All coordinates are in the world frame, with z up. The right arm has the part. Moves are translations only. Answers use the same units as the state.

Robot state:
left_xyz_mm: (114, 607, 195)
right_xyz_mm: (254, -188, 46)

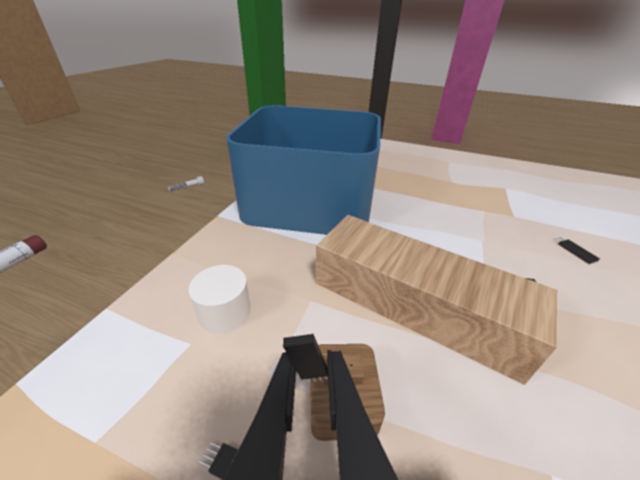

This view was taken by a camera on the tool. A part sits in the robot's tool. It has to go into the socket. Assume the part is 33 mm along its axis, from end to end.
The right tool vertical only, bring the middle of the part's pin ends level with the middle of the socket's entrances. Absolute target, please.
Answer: (254, -188, 35)
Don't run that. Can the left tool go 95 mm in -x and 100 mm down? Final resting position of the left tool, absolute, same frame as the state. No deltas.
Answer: (19, 607, 95)
